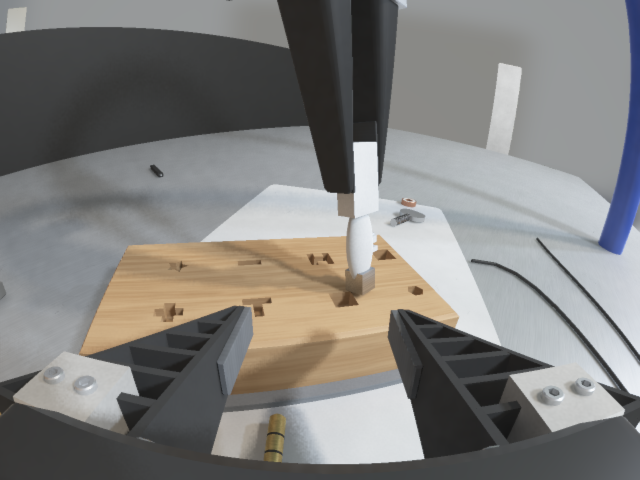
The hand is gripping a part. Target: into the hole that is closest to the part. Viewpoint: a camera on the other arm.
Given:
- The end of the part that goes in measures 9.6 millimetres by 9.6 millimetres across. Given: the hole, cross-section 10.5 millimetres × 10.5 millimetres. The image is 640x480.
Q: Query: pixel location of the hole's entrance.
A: (343, 299)
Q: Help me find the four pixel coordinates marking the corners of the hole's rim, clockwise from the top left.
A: (328, 293), (350, 291), (359, 305), (335, 307)
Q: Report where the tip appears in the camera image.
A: (360, 289)
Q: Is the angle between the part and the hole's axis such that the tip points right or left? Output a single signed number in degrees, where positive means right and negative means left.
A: +9
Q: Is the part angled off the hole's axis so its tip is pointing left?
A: No
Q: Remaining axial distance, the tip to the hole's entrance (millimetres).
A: 1.1 mm
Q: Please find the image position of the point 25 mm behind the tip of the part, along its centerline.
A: (359, 236)
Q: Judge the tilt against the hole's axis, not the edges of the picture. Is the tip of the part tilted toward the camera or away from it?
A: toward
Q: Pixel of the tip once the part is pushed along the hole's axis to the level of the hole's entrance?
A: (360, 291)
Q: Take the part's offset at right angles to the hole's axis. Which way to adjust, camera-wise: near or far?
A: Near.
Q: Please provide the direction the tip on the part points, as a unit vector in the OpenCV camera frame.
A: [0.06, 0.95, 0.30]
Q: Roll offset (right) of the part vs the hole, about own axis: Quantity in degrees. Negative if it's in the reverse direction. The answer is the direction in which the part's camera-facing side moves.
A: +30
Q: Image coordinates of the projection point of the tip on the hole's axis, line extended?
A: (343, 297)
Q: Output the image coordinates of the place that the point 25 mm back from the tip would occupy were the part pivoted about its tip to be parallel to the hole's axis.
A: (368, 239)
